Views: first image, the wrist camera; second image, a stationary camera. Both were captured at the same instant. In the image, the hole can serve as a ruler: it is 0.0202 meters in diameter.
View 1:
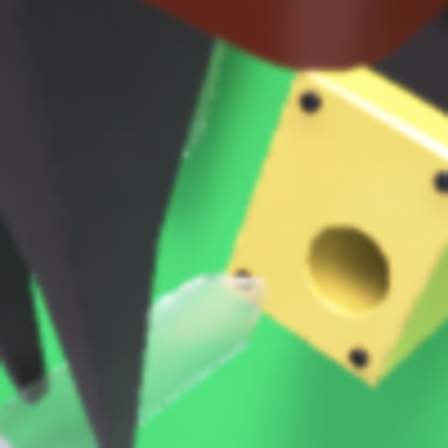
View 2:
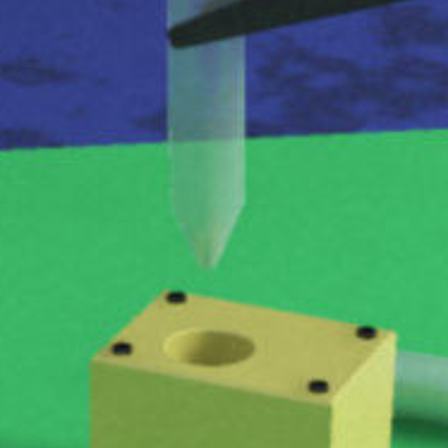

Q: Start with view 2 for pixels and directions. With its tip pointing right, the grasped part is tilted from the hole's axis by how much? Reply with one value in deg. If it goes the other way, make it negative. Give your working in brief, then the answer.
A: Tip at (206, 264)
50 mm back along its center line: (205, 54)
If it were straight, that would be at (212, 56)
The difference has a component of 6.6 px left
At about 4.49 px/mm, that's 6.6 / 4.49 = 1.5 mm
Its rear end leans asin(1.5 / 50) = 2° that way, so its tip points right
Final answer: 2
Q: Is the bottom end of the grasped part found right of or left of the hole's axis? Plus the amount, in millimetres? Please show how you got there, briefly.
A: Tip at (206, 264), hole at (209, 346)
Gap along the axis ≈ 14.9 mm
Pushed straight in, it lands at (205, 323)
Its miss has a component of 5.1 px left
Scale that way ≈ 4.32 px/mm
Offset = 5.1 / 4.32 = 1.2 mm
Final answer: 1.2 mm left
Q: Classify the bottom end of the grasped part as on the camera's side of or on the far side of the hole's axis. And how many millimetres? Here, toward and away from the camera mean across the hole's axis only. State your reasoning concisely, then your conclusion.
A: View 2: tip at (206, 264), hole at (209, 346)
View 1: tip at (259, 286), hole at (347, 270)
Let g be the gap along the axis, d the offset away from view 2's camera, and s the offset to the right in view 2
s ≈ -1.2 mm
In view 2 it looks 18.8 mm out along the axis: 0.91 g + 0.41 d = 18.8
In view 1 it looks -7.9 mm across the axis (down is positive): -0.68 d - 0.73 s = -7.9
Solving: g = 14.8 mm, d = 12.9 mm
Final answer: 12.9 mm to the far side
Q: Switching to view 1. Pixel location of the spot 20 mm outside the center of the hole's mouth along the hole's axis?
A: (300, 303)
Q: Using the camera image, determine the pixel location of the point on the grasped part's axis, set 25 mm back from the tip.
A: (187, 335)
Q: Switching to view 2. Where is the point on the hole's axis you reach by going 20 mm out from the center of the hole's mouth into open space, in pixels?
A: (211, 266)
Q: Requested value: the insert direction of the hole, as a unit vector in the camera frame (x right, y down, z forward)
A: [-0.02, 0.87, 0.50]
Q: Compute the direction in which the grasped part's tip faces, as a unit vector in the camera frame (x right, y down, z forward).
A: [0.01, 0.88, 0.48]
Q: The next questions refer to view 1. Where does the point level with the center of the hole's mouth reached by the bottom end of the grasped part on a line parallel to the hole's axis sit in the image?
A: (295, 263)
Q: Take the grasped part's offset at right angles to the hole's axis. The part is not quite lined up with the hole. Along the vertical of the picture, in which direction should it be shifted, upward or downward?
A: Downward
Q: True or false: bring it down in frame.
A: True
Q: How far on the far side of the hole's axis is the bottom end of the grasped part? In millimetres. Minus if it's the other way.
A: 10.4
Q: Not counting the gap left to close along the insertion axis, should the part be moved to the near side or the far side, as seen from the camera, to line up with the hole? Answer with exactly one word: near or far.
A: near
